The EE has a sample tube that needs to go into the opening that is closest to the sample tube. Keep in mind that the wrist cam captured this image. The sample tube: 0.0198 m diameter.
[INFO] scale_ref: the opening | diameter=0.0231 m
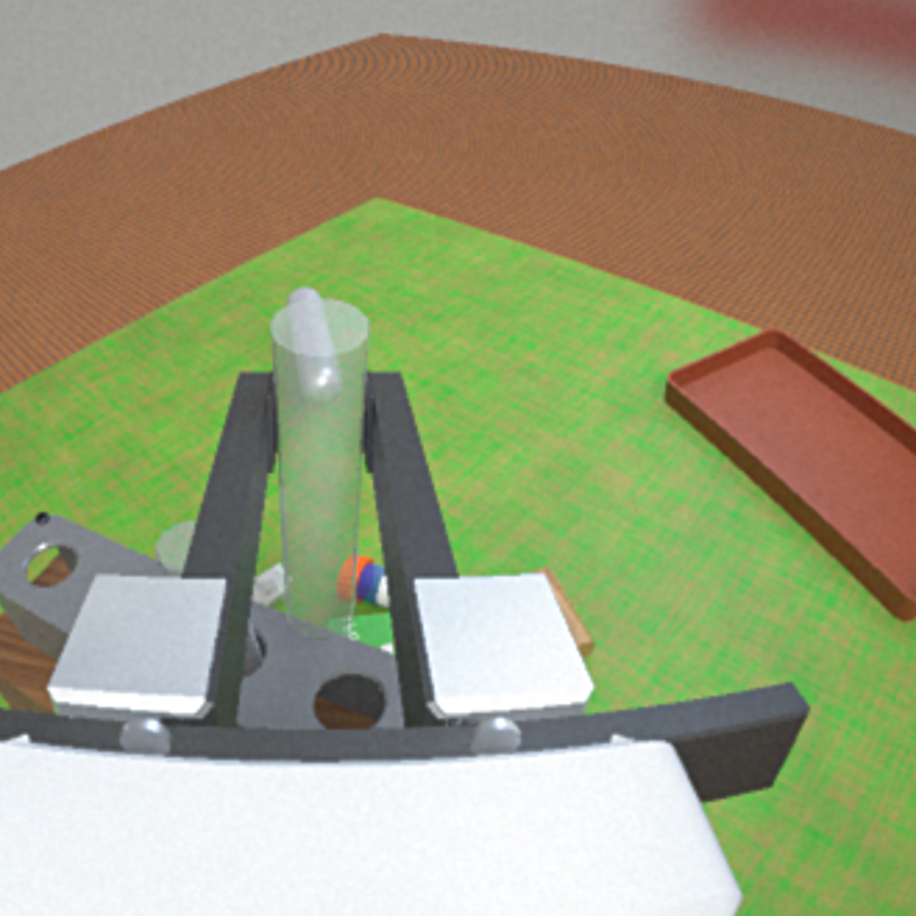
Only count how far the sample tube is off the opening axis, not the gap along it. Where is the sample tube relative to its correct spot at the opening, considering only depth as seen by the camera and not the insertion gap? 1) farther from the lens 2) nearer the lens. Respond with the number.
1
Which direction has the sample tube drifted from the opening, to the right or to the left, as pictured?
It has drifted to the left.
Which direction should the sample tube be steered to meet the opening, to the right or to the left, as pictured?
It should be steered to the right.
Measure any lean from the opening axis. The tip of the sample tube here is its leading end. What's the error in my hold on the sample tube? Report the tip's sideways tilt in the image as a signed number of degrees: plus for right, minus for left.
-7°
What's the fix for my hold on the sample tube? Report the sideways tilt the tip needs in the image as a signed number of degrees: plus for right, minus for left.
7°
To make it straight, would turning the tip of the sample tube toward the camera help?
Yes
